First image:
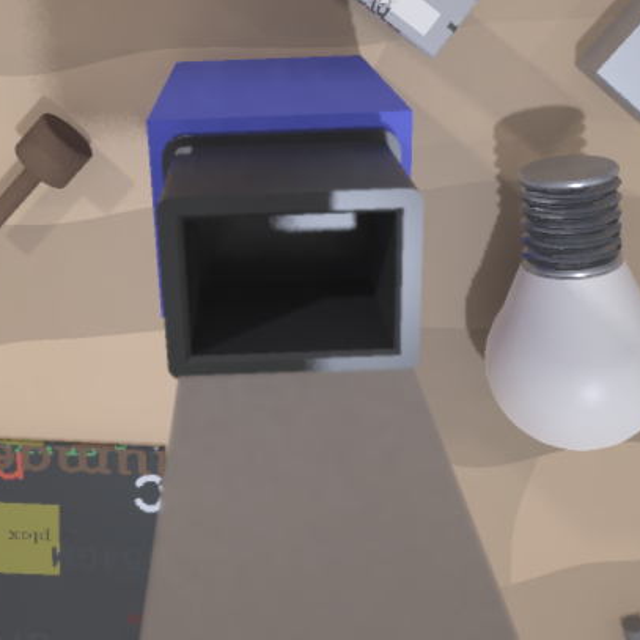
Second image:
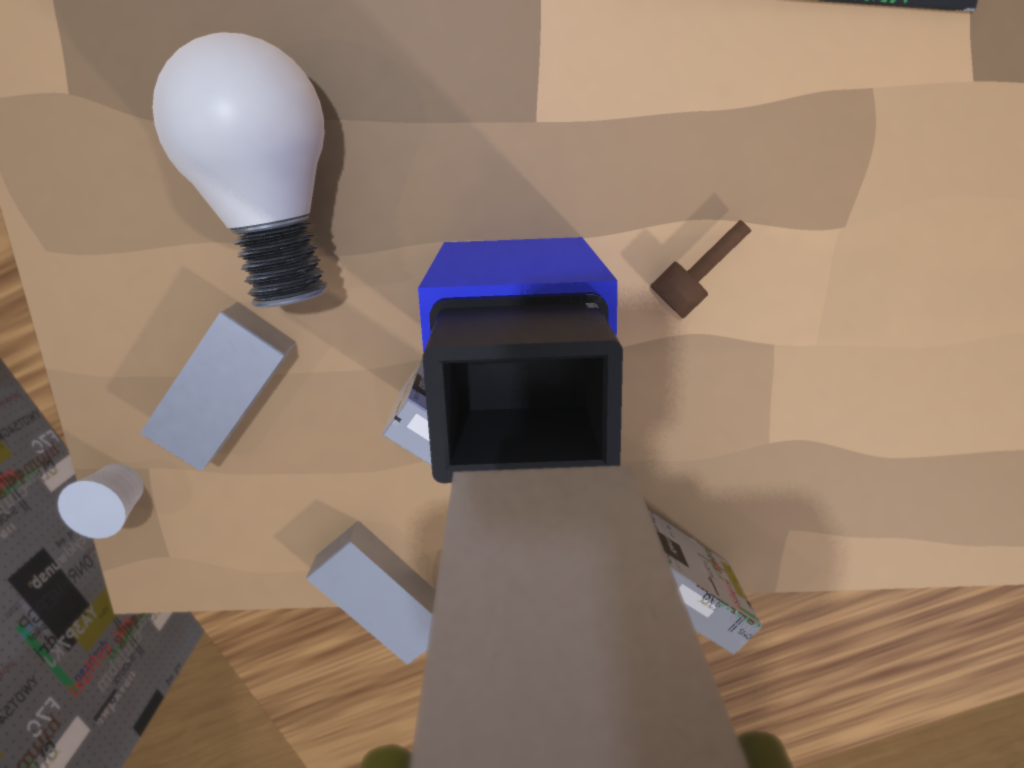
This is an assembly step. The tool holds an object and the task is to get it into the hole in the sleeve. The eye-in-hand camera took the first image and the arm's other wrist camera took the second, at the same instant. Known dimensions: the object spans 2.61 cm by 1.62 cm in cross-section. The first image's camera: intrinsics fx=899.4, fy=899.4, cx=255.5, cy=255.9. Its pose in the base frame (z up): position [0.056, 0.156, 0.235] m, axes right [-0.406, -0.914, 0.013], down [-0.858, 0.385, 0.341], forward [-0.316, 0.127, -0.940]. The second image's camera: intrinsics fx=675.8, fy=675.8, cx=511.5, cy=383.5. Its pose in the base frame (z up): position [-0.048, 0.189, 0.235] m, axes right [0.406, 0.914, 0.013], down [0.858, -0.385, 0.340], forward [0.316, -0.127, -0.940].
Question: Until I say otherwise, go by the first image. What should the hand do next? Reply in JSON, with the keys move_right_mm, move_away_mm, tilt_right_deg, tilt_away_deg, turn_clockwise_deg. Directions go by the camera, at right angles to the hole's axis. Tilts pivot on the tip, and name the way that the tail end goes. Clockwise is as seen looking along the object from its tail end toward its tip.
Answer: {"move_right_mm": 1.6, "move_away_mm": -0.8, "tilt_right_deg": 0, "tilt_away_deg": 0, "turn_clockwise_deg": 0}
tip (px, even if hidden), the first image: (297,433)
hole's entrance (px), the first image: (291,287)
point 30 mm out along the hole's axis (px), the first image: (303,376)
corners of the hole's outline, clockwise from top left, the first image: (181,221), (398,213), (395,350), (190,358)
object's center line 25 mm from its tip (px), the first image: (313,582)
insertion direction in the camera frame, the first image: [-0.01, -0.34, 0.94]
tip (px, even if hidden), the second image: (542,514)
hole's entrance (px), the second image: (524,414)
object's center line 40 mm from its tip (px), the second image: (566,731)
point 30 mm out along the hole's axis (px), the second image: (529,482)
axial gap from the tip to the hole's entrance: 42.2 mm
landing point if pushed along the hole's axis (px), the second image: (531,410)
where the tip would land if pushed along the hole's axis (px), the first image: (282,293)

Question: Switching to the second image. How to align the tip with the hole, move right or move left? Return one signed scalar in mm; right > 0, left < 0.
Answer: -1.6

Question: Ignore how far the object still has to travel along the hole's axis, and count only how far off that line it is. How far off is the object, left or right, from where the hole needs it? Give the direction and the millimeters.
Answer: 1.6 mm right
